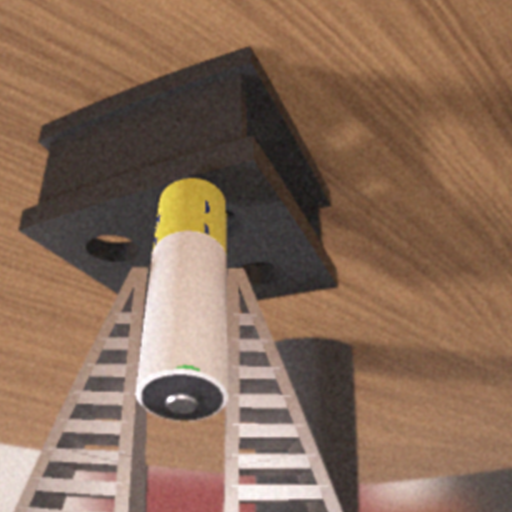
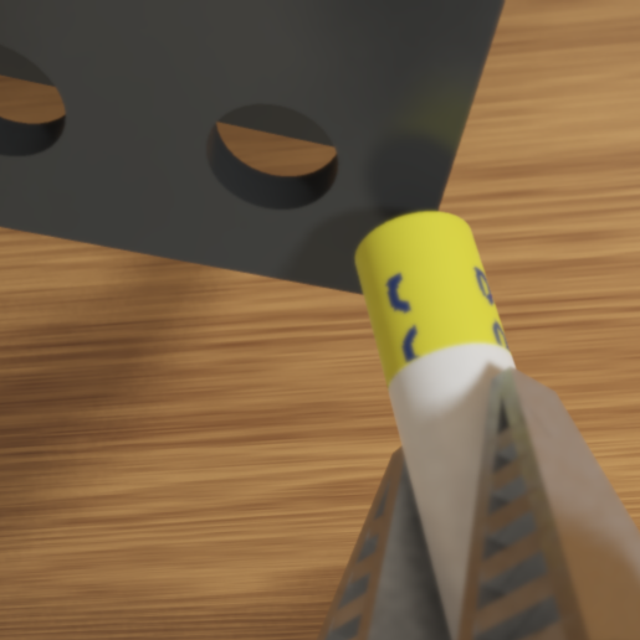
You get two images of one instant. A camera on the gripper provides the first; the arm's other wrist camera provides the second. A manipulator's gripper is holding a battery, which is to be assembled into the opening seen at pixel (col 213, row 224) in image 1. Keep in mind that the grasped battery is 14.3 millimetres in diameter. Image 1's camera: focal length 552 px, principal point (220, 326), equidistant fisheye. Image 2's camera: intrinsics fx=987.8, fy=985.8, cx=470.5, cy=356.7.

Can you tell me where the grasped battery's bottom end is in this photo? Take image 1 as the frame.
(192, 204)

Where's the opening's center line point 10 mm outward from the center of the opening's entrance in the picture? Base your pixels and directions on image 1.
(212, 260)

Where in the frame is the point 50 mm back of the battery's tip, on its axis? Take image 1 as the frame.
(182, 399)

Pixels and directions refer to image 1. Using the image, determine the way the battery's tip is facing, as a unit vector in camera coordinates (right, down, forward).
[0.00, -0.75, 0.66]

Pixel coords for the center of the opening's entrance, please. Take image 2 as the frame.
(272, 159)

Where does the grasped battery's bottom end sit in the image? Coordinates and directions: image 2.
(413, 246)

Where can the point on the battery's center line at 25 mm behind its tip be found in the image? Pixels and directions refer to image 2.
(467, 432)

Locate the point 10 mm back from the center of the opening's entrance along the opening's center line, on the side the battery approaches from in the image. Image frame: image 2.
(260, 215)

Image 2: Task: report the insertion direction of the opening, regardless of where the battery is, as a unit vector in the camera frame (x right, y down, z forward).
[0.00, -0.75, 0.66]

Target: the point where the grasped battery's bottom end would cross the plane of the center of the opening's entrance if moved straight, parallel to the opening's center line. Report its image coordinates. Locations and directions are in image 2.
(414, 214)

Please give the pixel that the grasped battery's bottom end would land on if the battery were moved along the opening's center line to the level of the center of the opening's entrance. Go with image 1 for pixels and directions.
(193, 183)

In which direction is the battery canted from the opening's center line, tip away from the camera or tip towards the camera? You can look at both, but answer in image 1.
away

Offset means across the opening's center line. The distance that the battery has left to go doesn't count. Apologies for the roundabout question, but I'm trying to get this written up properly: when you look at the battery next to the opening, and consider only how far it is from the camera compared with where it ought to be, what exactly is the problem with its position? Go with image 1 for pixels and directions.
It's too close to the camera

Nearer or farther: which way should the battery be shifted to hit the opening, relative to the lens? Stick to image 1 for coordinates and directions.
Farther

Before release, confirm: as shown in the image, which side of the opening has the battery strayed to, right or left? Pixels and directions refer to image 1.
Left

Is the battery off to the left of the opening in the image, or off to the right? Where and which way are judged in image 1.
It's off to the left.

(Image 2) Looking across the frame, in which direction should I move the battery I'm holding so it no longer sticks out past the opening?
To the left.

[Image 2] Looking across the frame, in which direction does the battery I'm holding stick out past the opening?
To the right.

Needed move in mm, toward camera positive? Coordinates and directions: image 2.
5 mm

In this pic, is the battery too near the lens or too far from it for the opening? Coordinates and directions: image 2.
Too far
